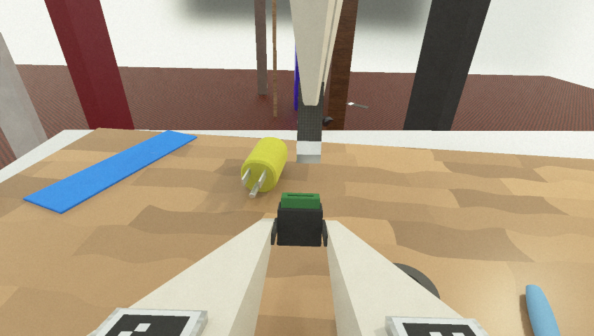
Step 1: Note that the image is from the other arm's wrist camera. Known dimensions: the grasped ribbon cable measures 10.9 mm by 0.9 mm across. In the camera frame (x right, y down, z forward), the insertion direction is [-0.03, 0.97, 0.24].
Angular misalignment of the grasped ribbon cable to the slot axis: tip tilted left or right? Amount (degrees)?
0°
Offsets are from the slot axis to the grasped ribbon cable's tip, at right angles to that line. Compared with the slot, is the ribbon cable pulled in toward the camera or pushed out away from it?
Pulled in
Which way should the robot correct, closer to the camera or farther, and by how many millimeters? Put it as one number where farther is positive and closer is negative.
+3 mm
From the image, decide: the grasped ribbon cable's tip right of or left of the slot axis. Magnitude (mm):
3 mm right
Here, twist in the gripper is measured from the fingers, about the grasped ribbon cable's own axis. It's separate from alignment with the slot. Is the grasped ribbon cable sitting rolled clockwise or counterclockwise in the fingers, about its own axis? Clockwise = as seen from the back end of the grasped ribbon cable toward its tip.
counterclockwise
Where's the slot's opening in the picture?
(300, 195)
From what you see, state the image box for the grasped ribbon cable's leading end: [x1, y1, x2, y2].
[296, 162, 320, 163]
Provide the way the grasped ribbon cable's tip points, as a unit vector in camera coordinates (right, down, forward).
[-0.03, 0.97, 0.24]
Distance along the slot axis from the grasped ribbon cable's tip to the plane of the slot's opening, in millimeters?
16 mm
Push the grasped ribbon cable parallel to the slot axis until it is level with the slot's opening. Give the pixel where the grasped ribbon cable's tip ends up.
(306, 197)
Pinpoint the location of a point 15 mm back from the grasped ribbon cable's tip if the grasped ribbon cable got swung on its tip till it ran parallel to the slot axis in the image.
(309, 129)
